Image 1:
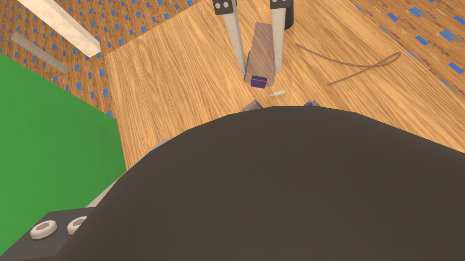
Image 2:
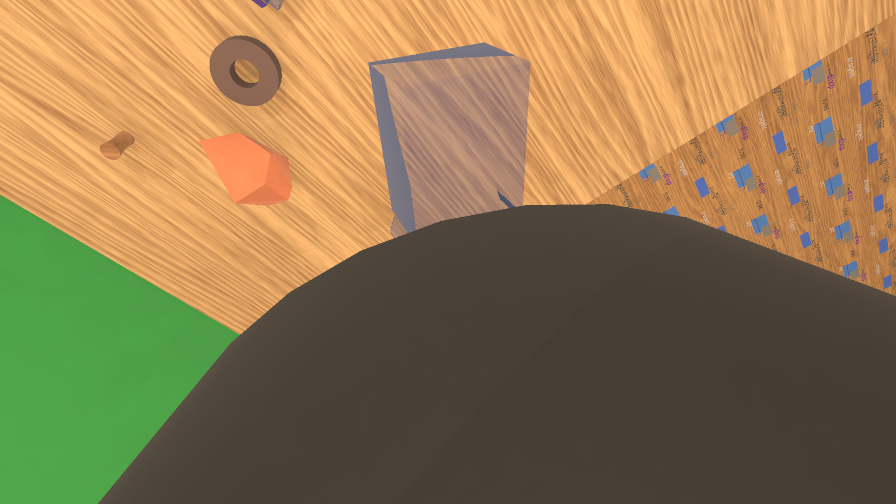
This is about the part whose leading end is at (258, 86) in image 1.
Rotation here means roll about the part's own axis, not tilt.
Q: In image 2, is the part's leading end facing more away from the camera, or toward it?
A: away

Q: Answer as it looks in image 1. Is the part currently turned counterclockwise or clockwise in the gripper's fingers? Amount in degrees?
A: 19° clockwise
